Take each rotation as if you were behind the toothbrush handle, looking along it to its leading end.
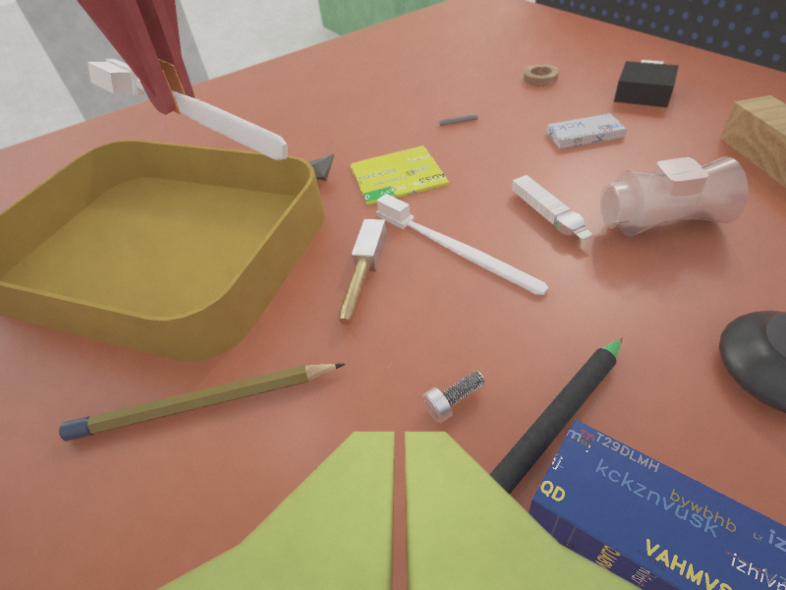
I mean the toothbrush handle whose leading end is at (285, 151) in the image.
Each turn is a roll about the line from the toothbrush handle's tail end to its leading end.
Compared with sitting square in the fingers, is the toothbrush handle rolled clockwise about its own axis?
No
